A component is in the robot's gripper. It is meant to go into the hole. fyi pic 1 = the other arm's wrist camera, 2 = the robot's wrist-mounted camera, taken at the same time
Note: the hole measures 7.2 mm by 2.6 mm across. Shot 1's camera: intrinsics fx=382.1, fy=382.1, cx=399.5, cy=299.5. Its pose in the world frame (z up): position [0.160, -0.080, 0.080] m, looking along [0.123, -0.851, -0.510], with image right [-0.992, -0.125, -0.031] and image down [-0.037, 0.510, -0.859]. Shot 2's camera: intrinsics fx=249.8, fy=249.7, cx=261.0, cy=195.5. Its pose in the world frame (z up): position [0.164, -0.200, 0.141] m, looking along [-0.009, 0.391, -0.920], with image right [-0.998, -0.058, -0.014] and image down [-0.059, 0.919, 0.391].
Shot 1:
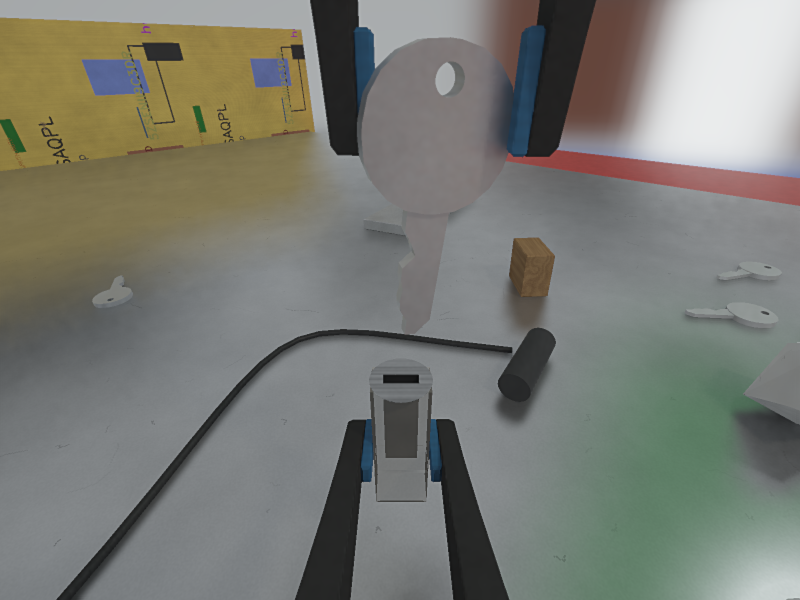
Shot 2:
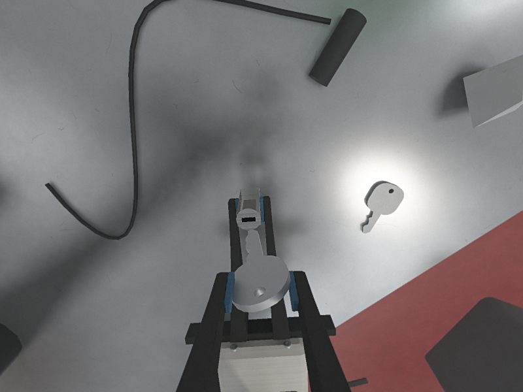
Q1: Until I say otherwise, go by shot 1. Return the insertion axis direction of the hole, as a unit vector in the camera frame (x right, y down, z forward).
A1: [0.00, 0.86, 0.51]
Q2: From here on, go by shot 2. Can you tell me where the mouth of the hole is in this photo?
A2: (248, 219)
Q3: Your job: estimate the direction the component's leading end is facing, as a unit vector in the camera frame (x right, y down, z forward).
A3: [-0.13, -0.38, 0.92]
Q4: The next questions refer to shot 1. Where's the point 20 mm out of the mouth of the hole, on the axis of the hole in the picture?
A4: (400, 292)
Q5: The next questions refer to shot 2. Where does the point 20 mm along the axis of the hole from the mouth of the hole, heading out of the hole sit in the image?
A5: (247, 241)
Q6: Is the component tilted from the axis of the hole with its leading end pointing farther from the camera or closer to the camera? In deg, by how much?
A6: Farther, 1 degree
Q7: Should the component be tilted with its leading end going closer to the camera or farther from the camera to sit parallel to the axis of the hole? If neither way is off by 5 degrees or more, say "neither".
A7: neither
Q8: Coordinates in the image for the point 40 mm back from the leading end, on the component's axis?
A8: (261, 294)
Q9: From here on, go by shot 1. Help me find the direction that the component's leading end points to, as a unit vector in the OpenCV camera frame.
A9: [-0.11, 0.85, 0.51]
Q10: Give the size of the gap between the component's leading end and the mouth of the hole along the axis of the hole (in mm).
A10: 12 mm
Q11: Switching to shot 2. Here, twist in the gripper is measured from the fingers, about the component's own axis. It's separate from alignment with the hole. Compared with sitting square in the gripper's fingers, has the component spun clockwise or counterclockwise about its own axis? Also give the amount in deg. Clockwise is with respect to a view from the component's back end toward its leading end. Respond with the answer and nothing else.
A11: Counterclockwise, 19 degrees
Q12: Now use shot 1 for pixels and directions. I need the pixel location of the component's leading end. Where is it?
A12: (408, 330)
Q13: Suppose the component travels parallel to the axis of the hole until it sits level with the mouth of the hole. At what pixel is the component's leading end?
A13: (407, 379)
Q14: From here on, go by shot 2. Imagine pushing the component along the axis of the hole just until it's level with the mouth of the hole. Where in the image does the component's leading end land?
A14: (251, 219)
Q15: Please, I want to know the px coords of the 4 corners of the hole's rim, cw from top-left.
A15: (241, 217), (255, 216), (255, 221), (241, 222)
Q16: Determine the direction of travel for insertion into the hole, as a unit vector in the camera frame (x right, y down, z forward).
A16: [-0.01, -0.39, 0.92]
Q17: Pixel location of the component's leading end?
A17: (250, 231)
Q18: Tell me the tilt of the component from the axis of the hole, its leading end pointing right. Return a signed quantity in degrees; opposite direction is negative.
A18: -6
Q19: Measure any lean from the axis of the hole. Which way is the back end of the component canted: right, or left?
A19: It's canted right.
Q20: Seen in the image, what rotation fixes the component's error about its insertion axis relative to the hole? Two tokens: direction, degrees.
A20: clockwise 16
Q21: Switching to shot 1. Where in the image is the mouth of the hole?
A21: (401, 379)
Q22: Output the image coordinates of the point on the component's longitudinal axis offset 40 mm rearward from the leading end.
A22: (445, 82)
